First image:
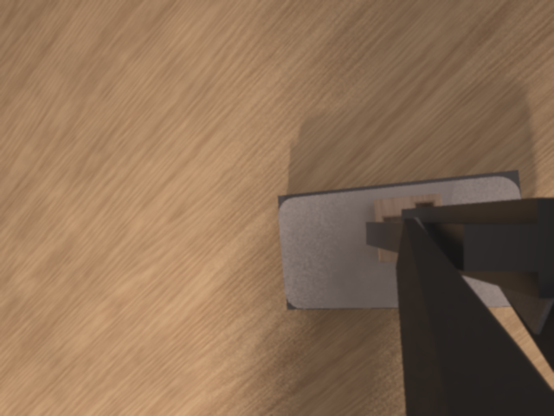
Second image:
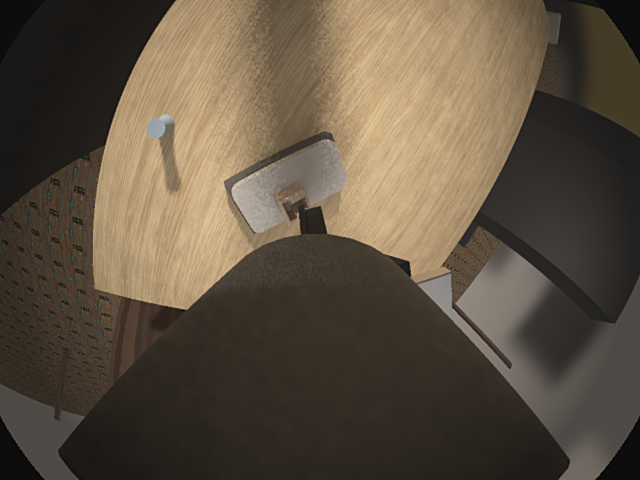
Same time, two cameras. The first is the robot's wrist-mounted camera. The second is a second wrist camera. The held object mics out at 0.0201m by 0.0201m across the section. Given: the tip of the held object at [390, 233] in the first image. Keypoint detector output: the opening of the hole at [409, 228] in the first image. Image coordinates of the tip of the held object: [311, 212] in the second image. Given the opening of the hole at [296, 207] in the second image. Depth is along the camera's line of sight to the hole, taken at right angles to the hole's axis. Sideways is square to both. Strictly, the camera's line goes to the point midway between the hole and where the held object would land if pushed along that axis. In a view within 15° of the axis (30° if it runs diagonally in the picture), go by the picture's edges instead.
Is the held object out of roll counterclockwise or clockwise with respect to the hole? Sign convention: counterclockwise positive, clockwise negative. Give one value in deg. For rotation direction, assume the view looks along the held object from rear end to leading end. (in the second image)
-5
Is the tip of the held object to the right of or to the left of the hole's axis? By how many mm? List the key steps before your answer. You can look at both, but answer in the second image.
Leading end at [311, 212], hole at [296, 207]
Gap along the axis ≈ 20.7 mm
Pushed straight in, it lands at [303, 203]
Its miss has a component of 8.0 px right
Scale that way ≈ 1.0 px/mm
Offset = 8.0 / 1.0 = 8.0 mm
Answer: right, 8.0 mm
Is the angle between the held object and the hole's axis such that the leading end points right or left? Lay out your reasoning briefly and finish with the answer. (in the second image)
Leading end at [311, 212]
20 mm back along its center line: [313, 225]
If it were straight, that would be at [320, 222]
The difference has a component of 7.0 px left
At about 1.16 px/mm, that's 7.0 / 1.16 = 6.0 mm
Its rear end leans asin(6.0 / 20) = 17° that way, so its leading end points right
Answer: right
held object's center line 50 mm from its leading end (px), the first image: [439, 239]
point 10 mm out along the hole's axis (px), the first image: [409, 229]
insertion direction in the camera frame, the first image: [0.31, 0.01, 0.95]
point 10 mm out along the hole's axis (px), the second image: [300, 211]
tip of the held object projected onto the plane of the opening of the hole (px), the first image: [391, 231]
